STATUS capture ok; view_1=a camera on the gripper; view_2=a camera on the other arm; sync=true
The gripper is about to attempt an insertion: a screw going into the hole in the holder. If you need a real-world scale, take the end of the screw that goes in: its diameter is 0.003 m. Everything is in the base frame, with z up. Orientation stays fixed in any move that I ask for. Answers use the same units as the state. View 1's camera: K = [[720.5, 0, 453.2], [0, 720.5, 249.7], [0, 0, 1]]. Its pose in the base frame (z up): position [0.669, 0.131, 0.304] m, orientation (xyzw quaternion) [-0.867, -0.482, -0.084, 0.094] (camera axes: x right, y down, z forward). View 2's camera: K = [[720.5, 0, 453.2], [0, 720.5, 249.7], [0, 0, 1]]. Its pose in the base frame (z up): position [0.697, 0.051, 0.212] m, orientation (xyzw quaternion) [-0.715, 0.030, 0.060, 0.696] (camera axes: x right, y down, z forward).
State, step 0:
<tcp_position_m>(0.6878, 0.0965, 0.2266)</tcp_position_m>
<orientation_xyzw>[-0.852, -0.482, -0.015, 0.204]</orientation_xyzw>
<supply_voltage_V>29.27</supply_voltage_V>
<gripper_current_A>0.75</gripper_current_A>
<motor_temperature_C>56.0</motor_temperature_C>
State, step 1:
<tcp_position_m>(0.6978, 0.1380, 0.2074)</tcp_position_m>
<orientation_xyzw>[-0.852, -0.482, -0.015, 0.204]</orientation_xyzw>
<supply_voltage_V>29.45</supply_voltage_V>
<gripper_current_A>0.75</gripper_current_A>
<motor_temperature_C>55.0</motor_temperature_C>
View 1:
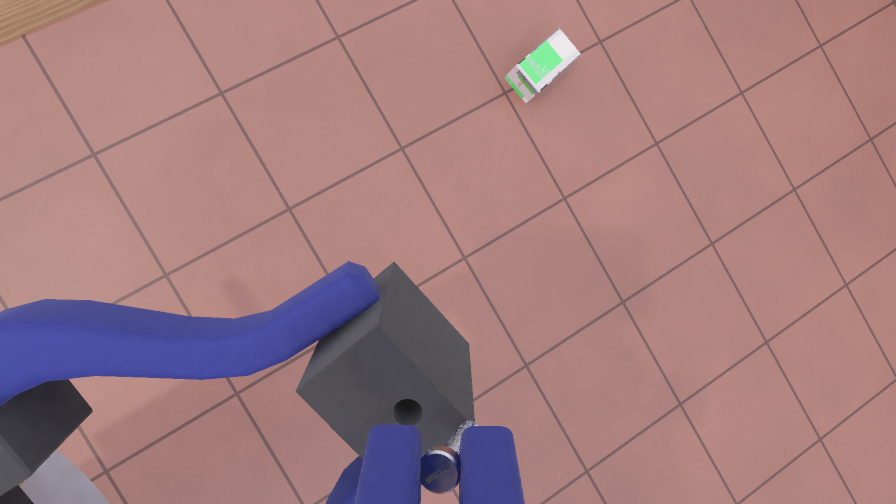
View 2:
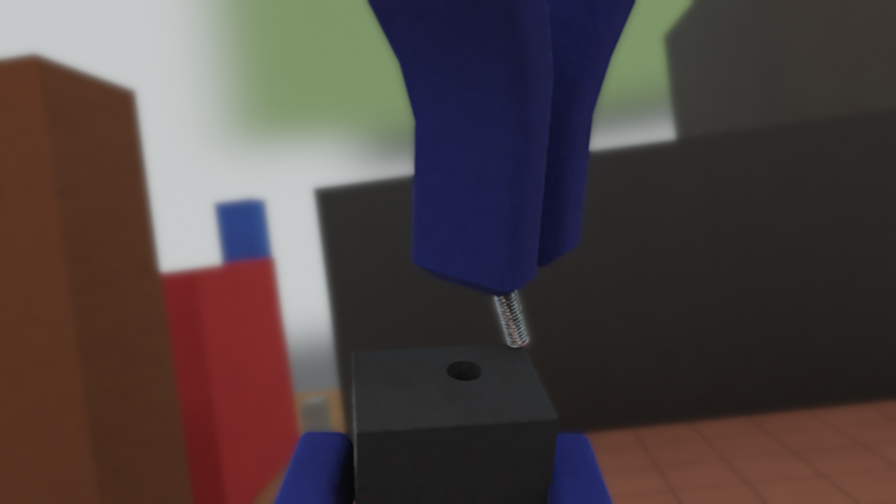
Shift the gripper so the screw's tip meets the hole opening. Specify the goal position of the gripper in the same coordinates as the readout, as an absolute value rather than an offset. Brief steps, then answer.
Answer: Now at (0.6978, 0.1380, 0.2074)
Move by (-0.0071, -0.0064, -0.0018)
x: 0.6978 - 0.0071 = 0.6907
y: 0.1380 - 0.0064 = 0.1316
z: 0.2074 - 0.0018 = 0.2056
Answer: (0.6907, 0.1316, 0.2056)
